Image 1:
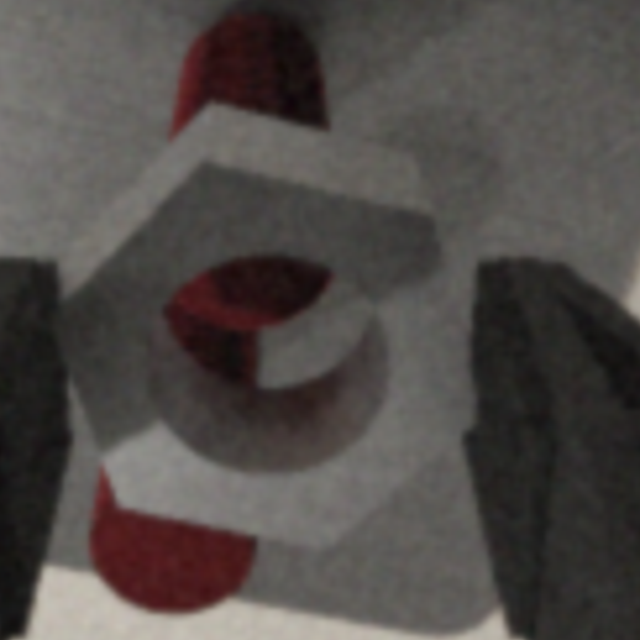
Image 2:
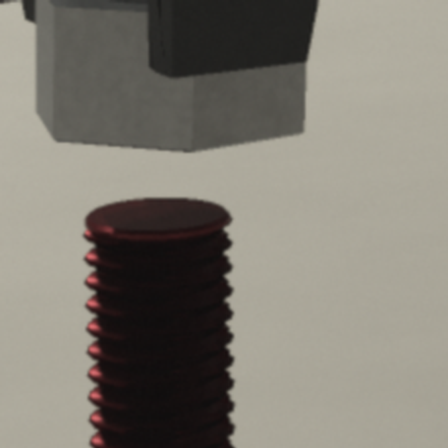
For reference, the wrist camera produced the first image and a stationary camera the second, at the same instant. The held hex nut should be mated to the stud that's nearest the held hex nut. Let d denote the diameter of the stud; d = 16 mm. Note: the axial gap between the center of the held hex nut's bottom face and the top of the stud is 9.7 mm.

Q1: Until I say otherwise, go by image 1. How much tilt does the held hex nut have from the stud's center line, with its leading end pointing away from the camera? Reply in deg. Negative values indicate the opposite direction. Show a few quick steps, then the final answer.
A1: If it were straight, the held hex nut would be seen about 25° from end-on
It's seen about 22° from end-on
Its rear end leans 25 - 22 = 3° closer to the camera, so its leading end points farther from the camera
Answer: 3

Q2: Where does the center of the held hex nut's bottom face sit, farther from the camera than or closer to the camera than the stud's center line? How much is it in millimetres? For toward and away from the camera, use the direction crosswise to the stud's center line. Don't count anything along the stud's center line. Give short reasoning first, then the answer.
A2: Image 1: leading end at (267, 290), stud at (247, 247)
Image 2: leading end at (167, 124), stud at (157, 213)
Let g be the gap along the axis, d the offset away from image 1's camera, and s the offset to the right in image 1
s ≈ 1.6 mm
In image 1 it looks 3.1 mm out along the axis: 0.39 g + 0.92 d - 0.02 s = 3.1
In image 2 it looks 9.1 mm out along the axis: 0.97 g - 0.09 d - 0.22 s = 9.1
Solving: g = 9.7 mm, d = -0.7 mm
Answer: 0.7 mm closer
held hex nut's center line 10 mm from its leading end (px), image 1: (268, 346)
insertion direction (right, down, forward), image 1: [0.00, -0.50, 0.86]
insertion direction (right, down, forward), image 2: [0.06, 0.94, 0.34]
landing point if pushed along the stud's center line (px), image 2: (168, 215)
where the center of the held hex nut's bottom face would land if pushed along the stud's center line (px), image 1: (267, 239)

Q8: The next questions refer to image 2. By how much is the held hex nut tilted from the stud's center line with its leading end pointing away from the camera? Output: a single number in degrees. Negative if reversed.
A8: -1

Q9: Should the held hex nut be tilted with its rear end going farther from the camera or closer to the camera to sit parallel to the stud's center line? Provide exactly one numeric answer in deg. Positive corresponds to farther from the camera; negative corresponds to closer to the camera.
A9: -1

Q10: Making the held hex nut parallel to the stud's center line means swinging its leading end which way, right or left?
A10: right
